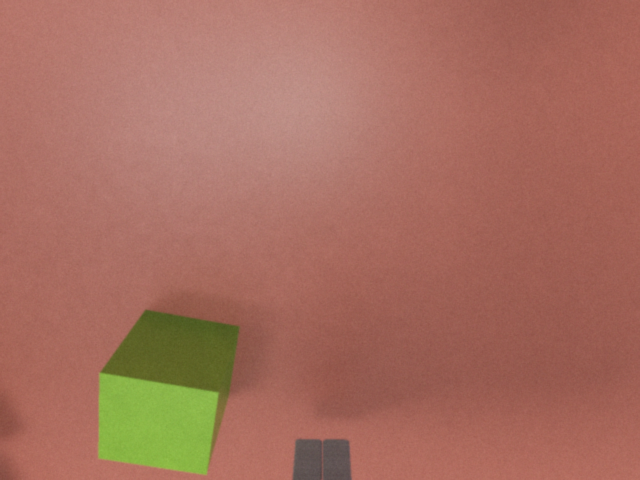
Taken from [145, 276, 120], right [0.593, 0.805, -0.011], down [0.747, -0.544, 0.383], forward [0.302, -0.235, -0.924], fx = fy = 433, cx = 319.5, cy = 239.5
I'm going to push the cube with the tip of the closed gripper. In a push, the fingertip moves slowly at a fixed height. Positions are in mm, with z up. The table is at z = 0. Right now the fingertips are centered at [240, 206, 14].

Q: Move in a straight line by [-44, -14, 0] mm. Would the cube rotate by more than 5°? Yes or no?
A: Yes

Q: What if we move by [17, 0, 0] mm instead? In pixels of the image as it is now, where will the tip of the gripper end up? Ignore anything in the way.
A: [351, 476]

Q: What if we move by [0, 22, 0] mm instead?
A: [379, 417]
